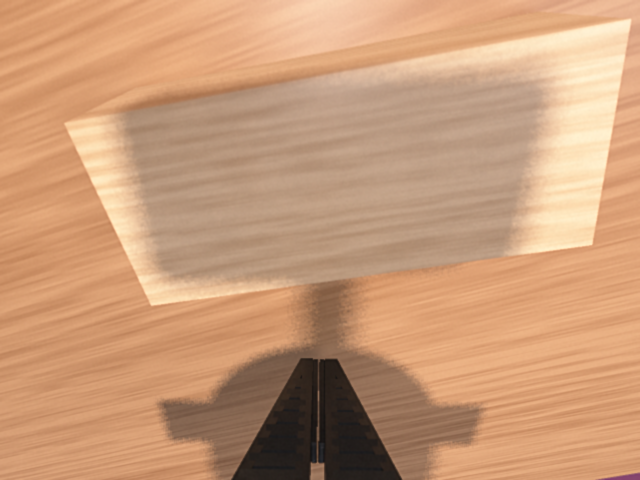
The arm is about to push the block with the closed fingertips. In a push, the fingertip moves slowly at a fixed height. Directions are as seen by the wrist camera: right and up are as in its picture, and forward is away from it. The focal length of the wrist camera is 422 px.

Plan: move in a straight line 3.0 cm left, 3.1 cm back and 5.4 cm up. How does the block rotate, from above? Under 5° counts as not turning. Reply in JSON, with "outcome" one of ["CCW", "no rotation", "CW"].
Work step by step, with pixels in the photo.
The push goes from (318, 367) to (202, 193).
In the photo, it goes mostly up.
The center of mass is at (343, 159). Projected to the push's height, it's at (342, 146).
The push's line passes left of the center of mass.
Pushing up, left of the center of mass, turns it clockwise.
Answer: {"outcome": "CW"}
